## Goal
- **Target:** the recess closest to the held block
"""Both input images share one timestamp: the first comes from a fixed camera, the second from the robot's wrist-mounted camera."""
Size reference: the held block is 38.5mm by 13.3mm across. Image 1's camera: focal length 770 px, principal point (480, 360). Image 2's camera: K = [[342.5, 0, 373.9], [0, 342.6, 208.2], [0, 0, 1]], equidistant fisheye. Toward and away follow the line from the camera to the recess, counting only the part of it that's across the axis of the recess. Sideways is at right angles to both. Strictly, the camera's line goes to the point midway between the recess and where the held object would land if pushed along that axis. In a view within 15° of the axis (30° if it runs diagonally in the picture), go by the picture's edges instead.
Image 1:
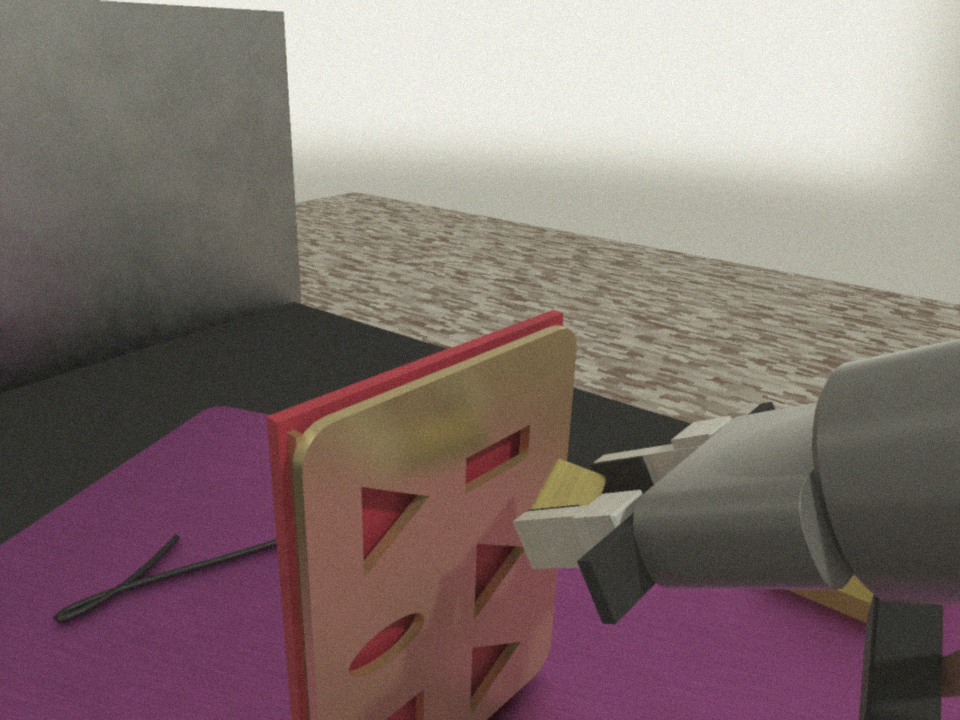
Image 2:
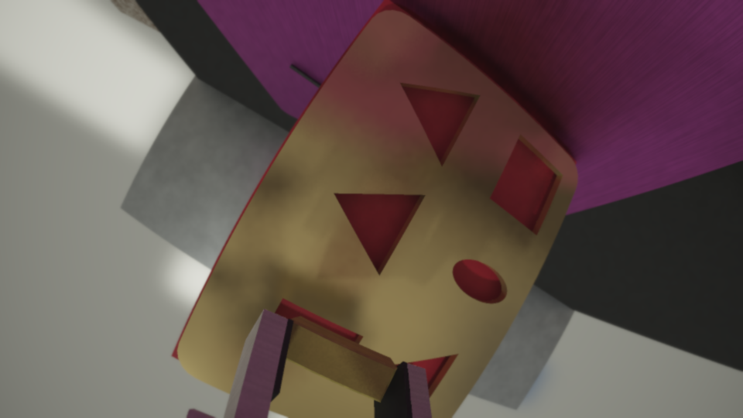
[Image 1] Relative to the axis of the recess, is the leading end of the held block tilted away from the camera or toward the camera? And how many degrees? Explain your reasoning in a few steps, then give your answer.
If it were straight, the held block would be seen about 61° from end-on
It's seen about 84° from end-on
Its tail end leans 84 - 61 = 23° away from the camera, so its leading end points toward the camera
Answer: 23 deg toward
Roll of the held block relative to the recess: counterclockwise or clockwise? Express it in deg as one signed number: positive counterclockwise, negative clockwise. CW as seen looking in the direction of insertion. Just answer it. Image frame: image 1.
3
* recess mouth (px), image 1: (498, 458)
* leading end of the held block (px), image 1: (540, 495)
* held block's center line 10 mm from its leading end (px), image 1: (563, 504)
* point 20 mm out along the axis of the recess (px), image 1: (535, 475)
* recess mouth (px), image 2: (315, 334)
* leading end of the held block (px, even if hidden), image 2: (338, 352)
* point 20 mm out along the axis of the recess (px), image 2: (321, 354)
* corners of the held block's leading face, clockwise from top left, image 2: (301, 318), (387, 358), (375, 384), (289, 344)
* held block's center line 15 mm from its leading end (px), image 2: (336, 358)
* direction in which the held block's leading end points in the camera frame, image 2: [-0.06, 0.27, 0.96]
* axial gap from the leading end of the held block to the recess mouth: 25.8 mm
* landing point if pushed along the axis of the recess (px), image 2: (327, 327)
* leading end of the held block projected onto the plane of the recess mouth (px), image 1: (493, 472)
